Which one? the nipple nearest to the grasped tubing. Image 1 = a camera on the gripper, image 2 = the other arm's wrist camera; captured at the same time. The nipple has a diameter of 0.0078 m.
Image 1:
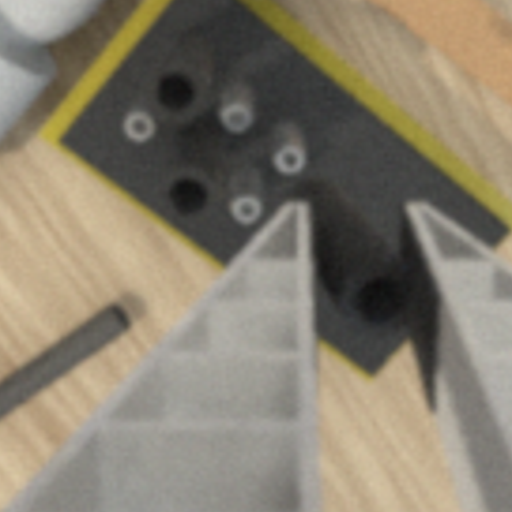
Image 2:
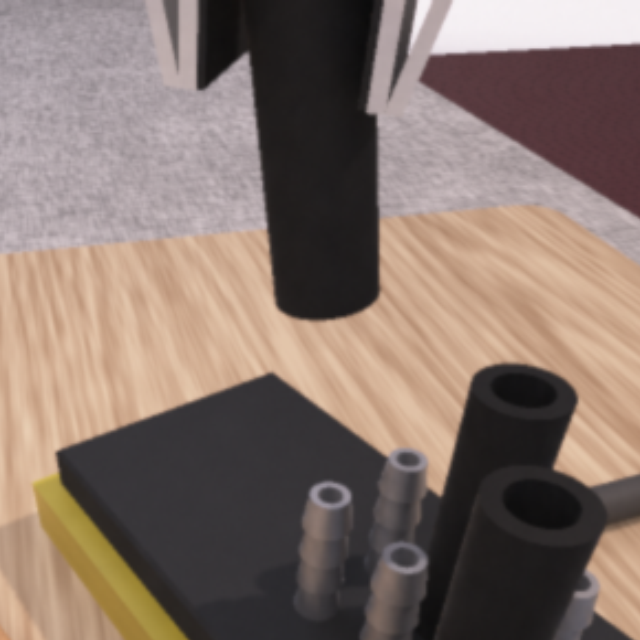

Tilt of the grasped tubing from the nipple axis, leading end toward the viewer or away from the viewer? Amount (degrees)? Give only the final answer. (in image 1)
toward, 2 degrees
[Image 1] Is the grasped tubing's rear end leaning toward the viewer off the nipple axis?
no
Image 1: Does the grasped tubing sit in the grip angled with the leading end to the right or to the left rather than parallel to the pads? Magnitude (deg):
left, 12 degrees
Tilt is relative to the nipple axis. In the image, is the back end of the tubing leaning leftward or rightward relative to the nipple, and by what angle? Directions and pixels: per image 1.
Rightward, 9°
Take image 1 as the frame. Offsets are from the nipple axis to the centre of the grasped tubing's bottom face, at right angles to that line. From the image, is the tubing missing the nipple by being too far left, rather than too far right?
No
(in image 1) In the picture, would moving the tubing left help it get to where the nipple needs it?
Yes
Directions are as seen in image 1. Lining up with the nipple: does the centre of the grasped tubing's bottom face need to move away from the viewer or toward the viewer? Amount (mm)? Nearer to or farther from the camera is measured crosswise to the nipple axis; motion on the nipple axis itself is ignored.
toward, 2.4 mm
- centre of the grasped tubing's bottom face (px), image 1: (314, 207)
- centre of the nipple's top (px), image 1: (289, 160)
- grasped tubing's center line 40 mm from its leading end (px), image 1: (370, 286)
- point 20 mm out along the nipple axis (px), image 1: (294, 184)
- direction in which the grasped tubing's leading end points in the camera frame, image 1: [-0.20, -0.29, 0.94]
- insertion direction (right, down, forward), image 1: [-0.05, -0.28, 0.96]
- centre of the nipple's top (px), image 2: (330, 495)
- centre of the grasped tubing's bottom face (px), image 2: (327, 298)
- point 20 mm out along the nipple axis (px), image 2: (345, 379)
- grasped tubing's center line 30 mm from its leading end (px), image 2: (310, 17)
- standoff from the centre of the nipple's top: 30.2 mm
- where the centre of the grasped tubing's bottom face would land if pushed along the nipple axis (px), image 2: (308, 483)
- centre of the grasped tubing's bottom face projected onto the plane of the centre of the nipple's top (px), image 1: (305, 167)
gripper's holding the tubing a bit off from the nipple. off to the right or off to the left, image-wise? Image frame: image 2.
to the left
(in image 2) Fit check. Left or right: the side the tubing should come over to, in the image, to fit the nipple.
Right
